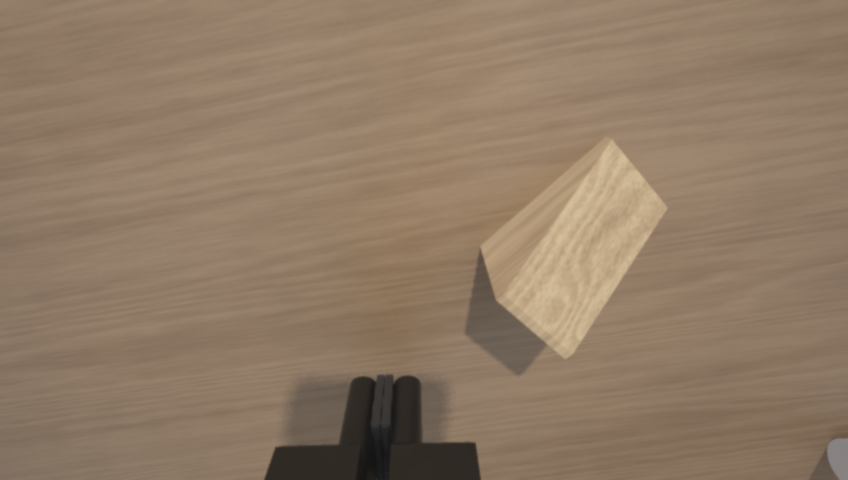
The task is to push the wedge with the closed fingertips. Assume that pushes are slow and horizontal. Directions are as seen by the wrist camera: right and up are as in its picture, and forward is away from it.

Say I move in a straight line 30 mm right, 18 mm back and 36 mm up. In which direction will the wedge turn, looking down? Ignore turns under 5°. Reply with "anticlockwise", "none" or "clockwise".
clockwise

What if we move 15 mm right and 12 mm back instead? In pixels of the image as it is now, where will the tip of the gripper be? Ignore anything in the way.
[443, 424]
